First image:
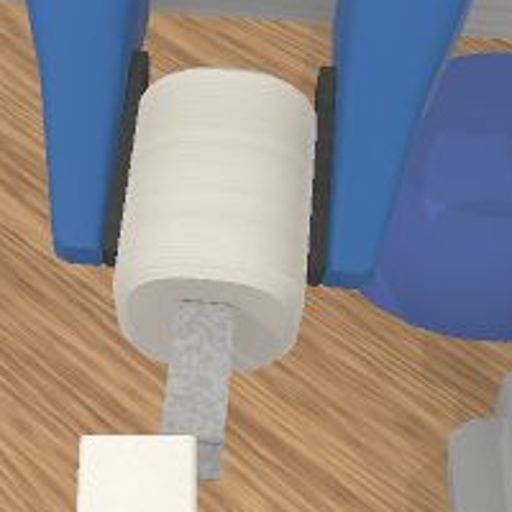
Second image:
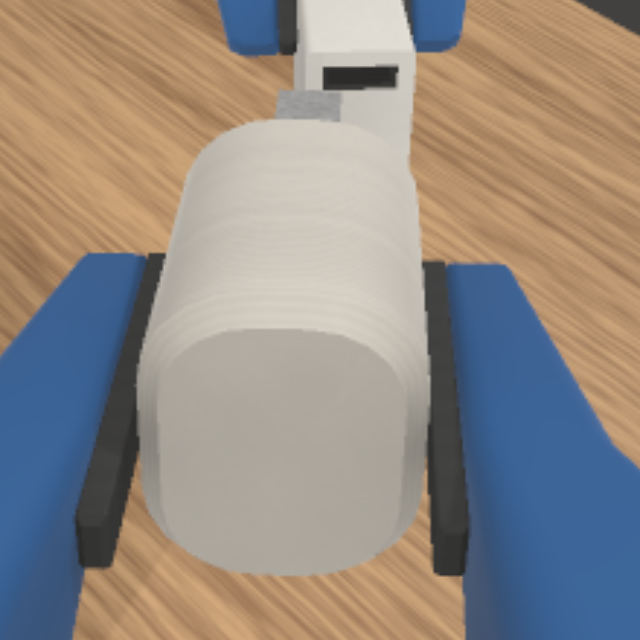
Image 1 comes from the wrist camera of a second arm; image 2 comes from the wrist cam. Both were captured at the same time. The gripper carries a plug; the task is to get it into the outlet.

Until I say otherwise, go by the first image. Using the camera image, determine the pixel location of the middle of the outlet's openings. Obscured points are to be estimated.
(141, 473)
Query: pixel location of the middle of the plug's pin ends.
(191, 460)
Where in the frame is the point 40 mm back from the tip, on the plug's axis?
(225, 145)
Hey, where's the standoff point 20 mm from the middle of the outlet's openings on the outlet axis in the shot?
(144, 309)
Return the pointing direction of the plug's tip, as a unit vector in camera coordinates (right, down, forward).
[-0.11, 0.92, -0.37]
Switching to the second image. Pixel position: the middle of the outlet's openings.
(358, 128)
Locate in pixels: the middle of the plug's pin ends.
(309, 148)
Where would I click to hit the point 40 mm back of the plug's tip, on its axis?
(283, 439)
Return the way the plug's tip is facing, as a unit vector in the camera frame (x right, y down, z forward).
[-0.01, -0.43, 0.90]
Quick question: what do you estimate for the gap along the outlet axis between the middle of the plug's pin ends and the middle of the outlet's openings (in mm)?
1.9 mm
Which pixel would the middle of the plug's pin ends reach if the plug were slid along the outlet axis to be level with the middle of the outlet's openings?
(307, 138)
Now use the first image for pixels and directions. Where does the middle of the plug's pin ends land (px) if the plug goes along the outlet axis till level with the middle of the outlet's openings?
(191, 477)
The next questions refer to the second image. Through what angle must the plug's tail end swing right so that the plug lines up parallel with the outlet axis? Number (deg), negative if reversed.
+5
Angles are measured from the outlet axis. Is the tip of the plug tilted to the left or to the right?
The tip is tilted to the right.
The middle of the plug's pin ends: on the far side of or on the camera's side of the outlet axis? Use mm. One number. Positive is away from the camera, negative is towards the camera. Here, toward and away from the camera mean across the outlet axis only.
+0.4
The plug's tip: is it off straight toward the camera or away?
Away, by 6°.
